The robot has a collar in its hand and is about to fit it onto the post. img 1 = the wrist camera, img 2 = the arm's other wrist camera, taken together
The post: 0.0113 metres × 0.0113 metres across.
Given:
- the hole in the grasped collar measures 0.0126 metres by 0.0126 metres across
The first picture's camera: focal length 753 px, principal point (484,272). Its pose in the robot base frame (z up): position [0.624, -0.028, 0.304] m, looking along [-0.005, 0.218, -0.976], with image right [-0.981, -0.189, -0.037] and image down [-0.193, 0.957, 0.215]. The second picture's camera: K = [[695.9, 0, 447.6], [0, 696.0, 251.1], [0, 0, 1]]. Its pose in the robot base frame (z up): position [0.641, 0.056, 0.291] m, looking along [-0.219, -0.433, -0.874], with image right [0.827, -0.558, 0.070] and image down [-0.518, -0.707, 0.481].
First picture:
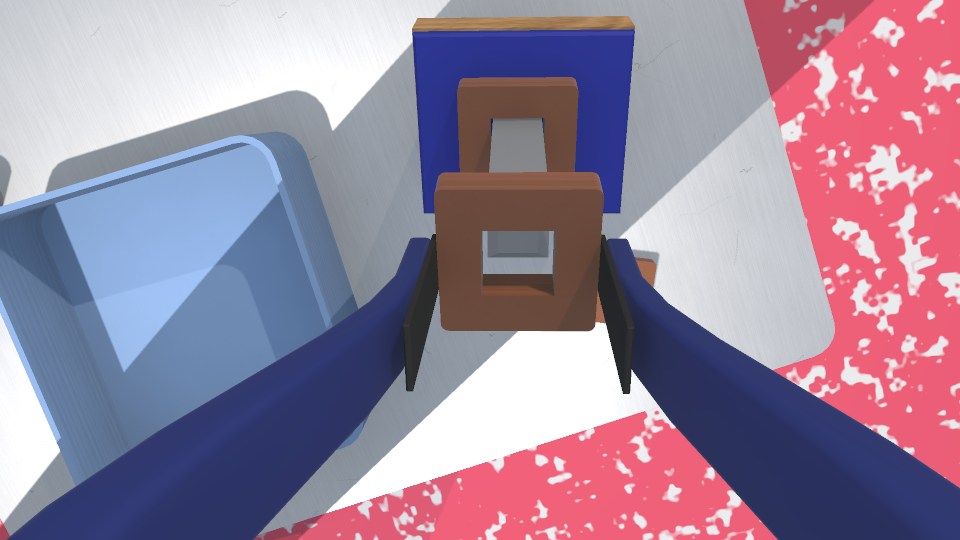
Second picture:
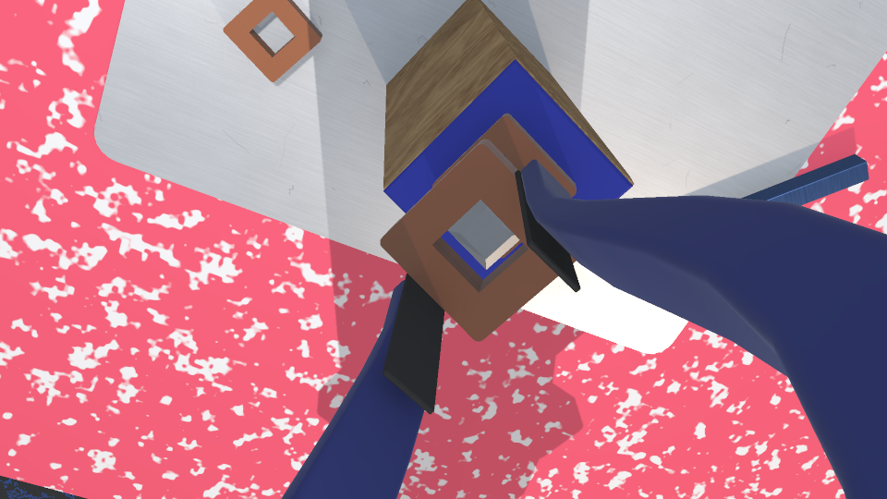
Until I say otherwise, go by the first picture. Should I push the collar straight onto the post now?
Yes. It's lined up and straight, so guide it straight on.
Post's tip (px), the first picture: (518,235)
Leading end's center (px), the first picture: (517,243)
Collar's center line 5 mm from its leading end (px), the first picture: (518,256)
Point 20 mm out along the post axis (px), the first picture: (518,293)
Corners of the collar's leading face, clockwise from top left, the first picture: (437,171), (599,171), (591,308), (444,307)
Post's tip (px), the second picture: (486,234)
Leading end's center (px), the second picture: (483,236)
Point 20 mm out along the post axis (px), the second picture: (474,264)
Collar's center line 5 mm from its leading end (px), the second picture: (481,243)
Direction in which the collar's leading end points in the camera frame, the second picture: [0.15, -0.28, 0.95]
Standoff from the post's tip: 2.5 mm
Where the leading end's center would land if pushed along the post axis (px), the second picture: (485,233)
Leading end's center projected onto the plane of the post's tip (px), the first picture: (517,236)
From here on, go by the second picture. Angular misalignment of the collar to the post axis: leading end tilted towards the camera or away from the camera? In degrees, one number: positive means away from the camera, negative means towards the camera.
0.0
